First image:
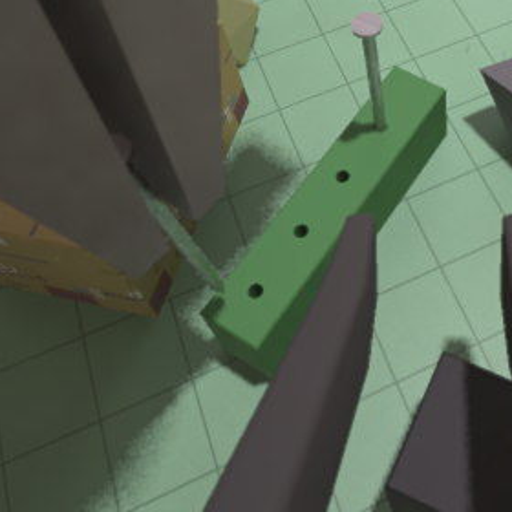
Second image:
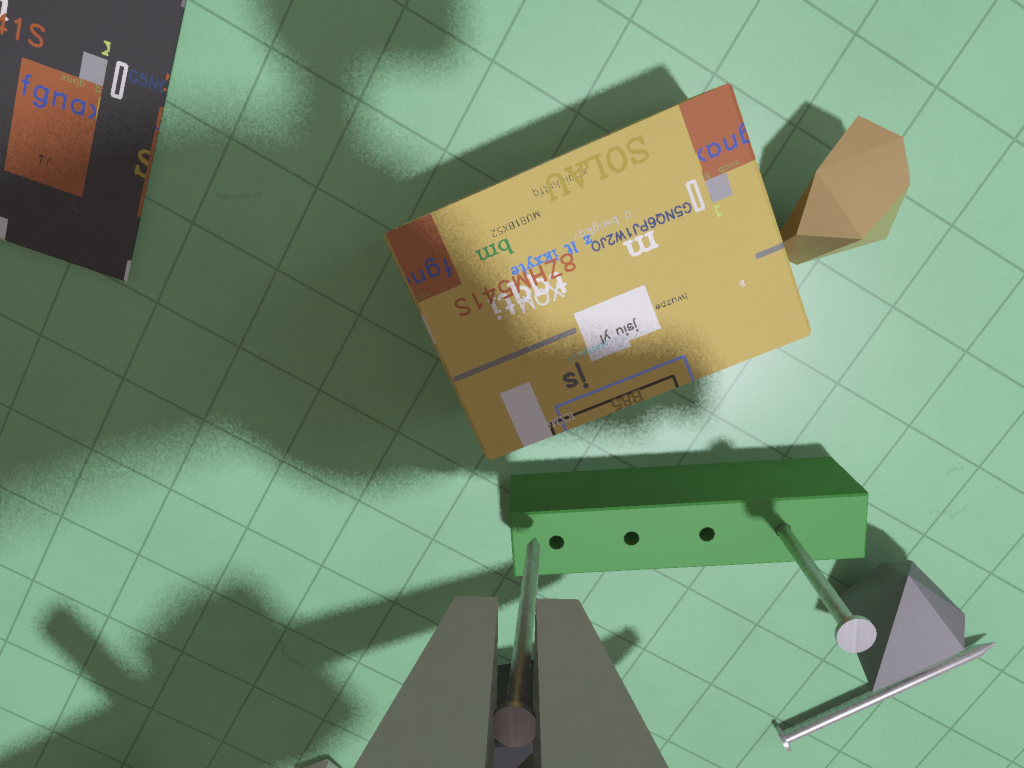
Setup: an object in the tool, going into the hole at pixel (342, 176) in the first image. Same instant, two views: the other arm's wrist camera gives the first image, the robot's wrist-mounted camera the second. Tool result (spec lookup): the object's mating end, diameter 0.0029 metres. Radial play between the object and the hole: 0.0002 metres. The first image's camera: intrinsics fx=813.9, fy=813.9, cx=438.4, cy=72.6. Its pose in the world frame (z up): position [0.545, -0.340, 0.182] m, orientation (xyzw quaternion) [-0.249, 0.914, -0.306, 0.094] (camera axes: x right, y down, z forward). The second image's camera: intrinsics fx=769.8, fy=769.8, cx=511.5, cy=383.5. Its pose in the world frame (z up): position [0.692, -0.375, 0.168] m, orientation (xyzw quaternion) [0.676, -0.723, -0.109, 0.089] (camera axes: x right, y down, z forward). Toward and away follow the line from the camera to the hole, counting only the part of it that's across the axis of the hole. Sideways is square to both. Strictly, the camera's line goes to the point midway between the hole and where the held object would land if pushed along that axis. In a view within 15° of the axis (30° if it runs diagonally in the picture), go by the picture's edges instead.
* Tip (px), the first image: [223, 292]
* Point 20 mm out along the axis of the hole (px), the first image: [331, 127]
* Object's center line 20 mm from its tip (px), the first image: [191, 252]
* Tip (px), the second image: [534, 538]
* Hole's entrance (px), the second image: [706, 534]
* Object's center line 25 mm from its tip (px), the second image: [527, 602]
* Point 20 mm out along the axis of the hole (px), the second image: [731, 584]
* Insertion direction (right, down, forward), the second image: [0.02, -0.28, 0.96]
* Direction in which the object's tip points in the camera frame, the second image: [0.08, -0.25, 0.97]
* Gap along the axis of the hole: 4.3 mm
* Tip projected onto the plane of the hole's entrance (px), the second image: [534, 528]
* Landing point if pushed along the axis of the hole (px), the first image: [228, 300]
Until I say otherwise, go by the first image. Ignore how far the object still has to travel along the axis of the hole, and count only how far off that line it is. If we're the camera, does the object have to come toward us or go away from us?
away from us
